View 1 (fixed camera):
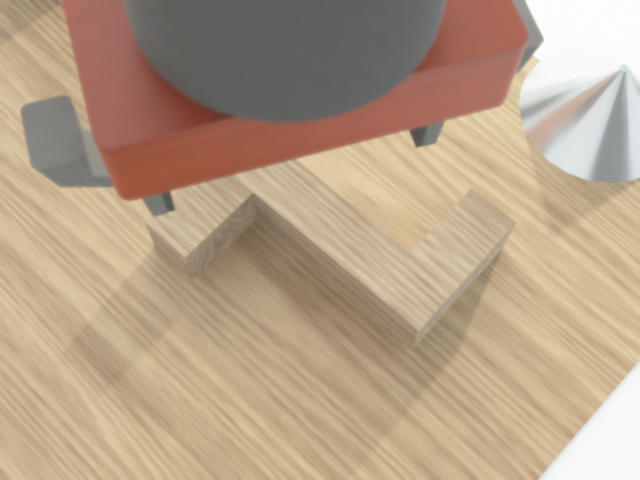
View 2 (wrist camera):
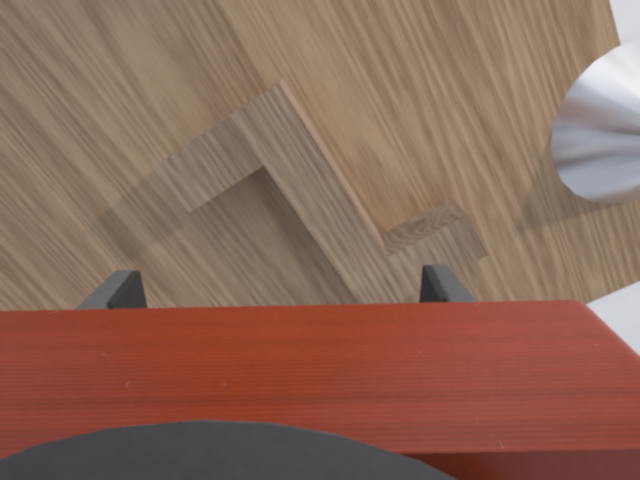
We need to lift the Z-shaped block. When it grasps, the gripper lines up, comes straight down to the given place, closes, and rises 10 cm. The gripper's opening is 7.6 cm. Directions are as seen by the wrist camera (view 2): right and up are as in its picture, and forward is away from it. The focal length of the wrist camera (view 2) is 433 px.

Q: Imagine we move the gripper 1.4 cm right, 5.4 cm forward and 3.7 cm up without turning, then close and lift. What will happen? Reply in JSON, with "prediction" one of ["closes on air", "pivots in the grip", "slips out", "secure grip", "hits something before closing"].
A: {"prediction": "hits something before closing"}
